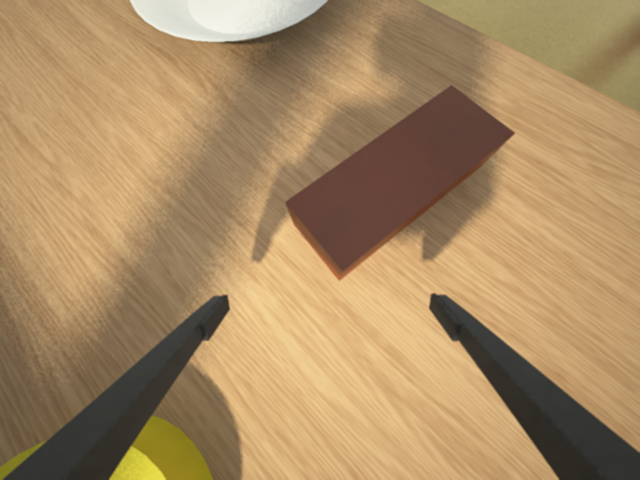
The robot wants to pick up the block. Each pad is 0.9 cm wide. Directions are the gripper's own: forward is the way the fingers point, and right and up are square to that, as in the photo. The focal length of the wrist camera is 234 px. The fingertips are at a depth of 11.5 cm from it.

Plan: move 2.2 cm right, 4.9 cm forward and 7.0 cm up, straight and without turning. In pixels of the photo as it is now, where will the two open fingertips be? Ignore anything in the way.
(281, 156) and (446, 152)

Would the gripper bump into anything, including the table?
Yes

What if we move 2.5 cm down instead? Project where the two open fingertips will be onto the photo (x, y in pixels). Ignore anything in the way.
(235, 342) and (423, 342)

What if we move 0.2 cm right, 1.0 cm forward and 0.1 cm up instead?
(239, 289) and (425, 288)
